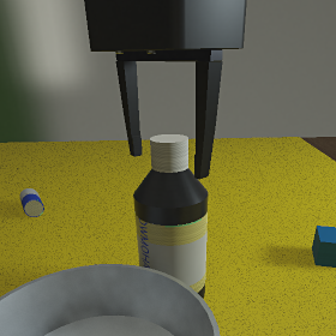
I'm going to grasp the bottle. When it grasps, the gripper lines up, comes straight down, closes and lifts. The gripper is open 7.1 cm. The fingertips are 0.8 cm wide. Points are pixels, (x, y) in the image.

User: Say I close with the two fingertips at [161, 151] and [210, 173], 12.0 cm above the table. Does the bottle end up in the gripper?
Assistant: No.
